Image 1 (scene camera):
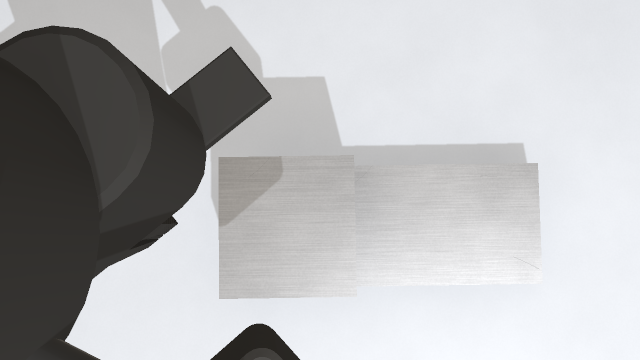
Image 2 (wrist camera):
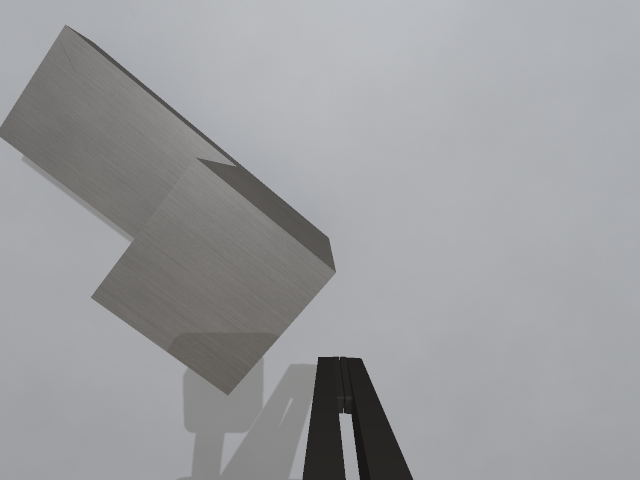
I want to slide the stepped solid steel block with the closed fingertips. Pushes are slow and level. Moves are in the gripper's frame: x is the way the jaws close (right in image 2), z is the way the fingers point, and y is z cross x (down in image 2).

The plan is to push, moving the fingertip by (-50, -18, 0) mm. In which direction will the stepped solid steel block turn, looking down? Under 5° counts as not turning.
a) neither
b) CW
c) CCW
b
